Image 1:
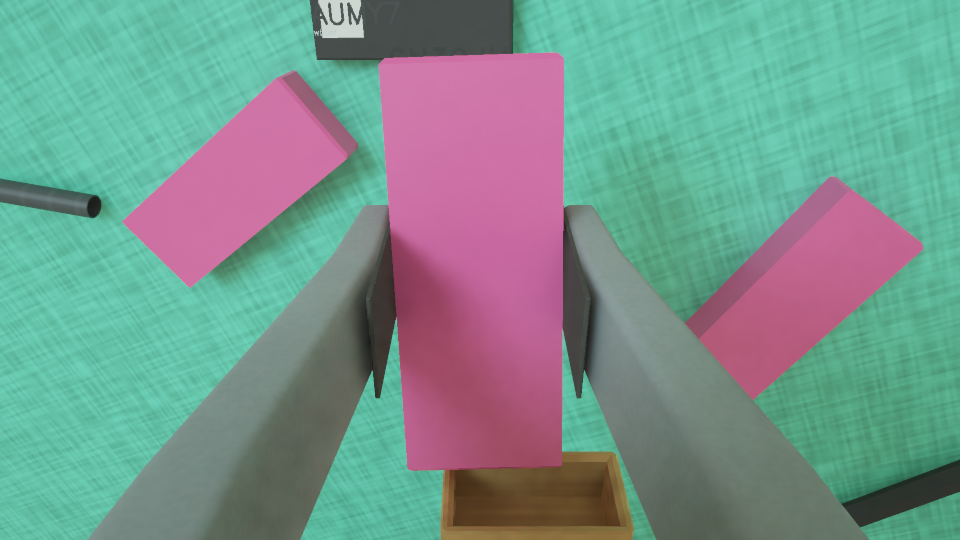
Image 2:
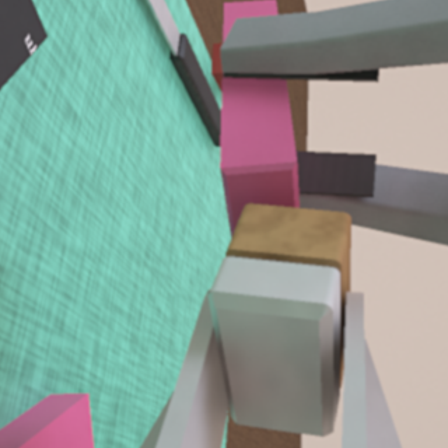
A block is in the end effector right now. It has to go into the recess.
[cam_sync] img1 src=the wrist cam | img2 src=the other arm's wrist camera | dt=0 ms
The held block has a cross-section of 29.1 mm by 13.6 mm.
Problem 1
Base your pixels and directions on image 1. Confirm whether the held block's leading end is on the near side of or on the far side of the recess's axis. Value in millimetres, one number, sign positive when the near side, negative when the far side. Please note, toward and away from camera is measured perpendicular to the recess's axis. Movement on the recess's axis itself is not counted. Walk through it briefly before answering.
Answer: Image 1: tip at (484, 452), recess at (533, 488)
Image 2: tip at (265, 228), recess at (300, 276)
Let g be the gap along the axis, d the offset away from image 1's camera, and s the offset to the right in image 1
s ≈ -9.8 mm
In image 1 it looks 6.0 mm out along the axis: 0.64 g + 0.76 d + 0.04 s = 6.0
In image 2 it looks 7.0 mm out along the axis: 0.72 g - 0.2 d - 0.66 s = 7.0
Solving: g = 2.5 mm, d = 6.3 mm
So: -6.3

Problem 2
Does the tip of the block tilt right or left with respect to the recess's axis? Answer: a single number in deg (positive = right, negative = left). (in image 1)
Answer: +3

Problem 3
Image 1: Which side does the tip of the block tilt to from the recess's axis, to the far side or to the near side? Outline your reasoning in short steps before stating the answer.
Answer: If it were straight, the block would be seen about 43° from end-on
It's seen about 58° from end-on
Its rear end leans 58 - 43 = 15° to the far side, so its tip points to the near side
So: near side

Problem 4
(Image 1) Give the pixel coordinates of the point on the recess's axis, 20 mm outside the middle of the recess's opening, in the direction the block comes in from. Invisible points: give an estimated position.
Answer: (539, 411)

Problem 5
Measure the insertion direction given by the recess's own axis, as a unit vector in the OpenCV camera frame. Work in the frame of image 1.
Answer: [0.00, 0.85, 0.53]

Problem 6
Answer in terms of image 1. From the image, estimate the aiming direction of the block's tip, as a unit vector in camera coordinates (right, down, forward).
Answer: [0.03, 0.96, 0.29]

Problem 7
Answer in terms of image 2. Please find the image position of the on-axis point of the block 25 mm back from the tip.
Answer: (260, 153)

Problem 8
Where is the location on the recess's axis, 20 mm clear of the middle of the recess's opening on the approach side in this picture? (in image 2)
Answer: (318, 212)

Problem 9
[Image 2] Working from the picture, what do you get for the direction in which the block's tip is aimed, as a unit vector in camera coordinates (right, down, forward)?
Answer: [0.09, 0.65, -0.76]

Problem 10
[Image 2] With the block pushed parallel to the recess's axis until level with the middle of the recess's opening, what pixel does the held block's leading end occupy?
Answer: (262, 237)

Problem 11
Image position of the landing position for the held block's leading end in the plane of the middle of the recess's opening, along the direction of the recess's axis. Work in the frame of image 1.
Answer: (484, 460)
